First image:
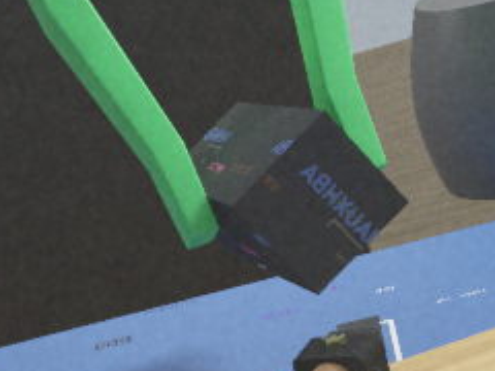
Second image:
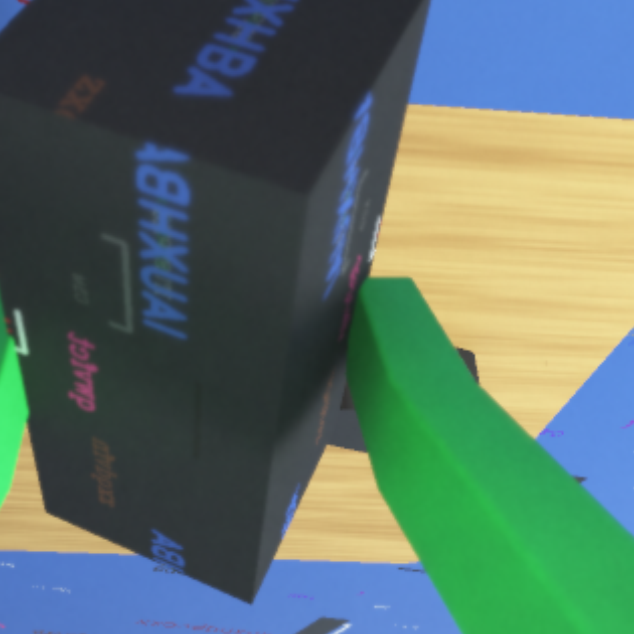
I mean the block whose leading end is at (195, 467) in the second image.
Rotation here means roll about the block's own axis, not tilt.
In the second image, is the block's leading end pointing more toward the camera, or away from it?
Away
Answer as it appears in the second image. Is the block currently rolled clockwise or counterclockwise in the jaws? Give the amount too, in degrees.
26 degrees clockwise
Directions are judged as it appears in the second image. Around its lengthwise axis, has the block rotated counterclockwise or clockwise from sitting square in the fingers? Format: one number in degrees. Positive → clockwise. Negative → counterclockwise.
26
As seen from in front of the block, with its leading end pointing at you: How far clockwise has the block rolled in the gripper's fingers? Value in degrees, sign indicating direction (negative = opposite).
-26
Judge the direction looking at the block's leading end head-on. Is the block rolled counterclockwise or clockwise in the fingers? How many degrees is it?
26 degrees counterclockwise
